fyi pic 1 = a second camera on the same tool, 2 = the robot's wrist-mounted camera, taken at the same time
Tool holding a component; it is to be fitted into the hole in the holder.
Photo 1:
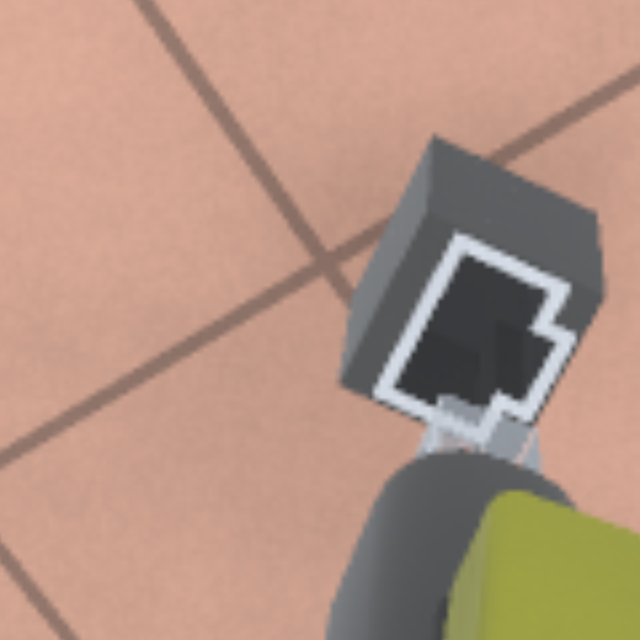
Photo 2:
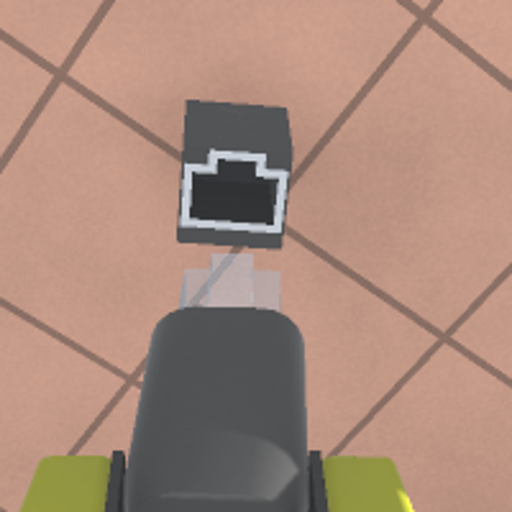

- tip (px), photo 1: [456, 487]
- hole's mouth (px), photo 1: [470, 340]
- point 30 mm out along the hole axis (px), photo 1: [465, 514]
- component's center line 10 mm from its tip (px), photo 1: [455, 550]
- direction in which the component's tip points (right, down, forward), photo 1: [0.01, -0.36, 0.93]
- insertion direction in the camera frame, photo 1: [0.02, -0.40, 0.92]
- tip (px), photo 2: [232, 293]
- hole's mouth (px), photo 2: [233, 198]
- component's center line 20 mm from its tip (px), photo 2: [225, 378]
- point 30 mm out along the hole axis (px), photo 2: [235, 297]
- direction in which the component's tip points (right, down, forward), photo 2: [0.05, -0.55, 0.84]
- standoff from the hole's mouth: 27.3 mm
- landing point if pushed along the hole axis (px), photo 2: [230, 204]
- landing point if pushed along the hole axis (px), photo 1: [462, 332]
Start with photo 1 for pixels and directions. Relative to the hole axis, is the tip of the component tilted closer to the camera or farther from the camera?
farther
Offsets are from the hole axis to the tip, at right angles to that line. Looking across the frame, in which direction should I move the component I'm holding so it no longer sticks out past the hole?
To the right.
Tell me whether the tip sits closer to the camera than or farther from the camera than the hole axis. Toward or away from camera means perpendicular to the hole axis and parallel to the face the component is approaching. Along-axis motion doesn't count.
closer
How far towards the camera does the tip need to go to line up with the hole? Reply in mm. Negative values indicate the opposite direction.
-0.6
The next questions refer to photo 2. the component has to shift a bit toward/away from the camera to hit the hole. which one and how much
toward, 0.8 mm
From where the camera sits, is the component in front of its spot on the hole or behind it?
behind
